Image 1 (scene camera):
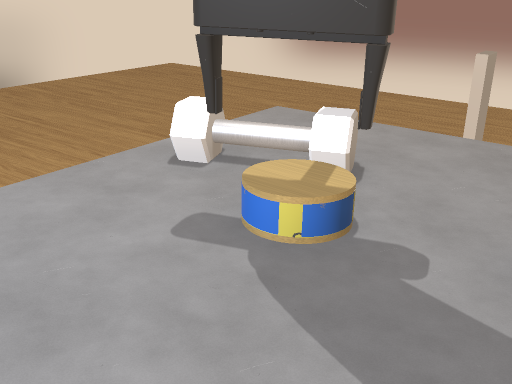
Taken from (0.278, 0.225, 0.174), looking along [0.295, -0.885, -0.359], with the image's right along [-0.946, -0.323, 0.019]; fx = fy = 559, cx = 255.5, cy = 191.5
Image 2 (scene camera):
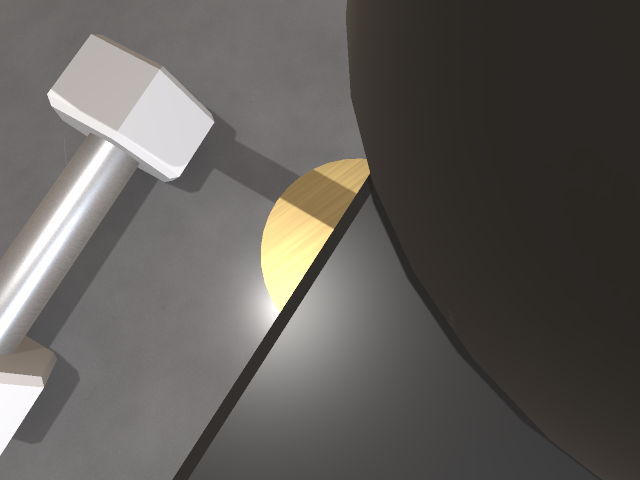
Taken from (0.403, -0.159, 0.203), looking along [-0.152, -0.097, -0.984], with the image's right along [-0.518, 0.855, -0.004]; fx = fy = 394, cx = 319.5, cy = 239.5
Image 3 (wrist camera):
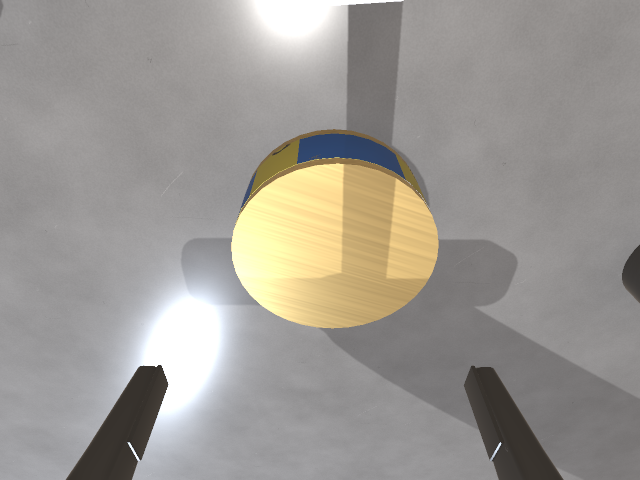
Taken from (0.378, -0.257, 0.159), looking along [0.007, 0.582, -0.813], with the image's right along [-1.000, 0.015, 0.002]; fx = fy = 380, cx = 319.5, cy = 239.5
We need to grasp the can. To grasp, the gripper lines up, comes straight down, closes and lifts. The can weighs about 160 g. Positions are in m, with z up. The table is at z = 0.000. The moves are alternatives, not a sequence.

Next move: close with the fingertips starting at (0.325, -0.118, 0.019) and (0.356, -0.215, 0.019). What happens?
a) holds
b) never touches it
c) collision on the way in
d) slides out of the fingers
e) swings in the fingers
d

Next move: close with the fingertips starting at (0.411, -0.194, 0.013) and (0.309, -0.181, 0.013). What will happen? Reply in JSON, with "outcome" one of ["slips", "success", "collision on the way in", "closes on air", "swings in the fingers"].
{"outcome": "slips"}
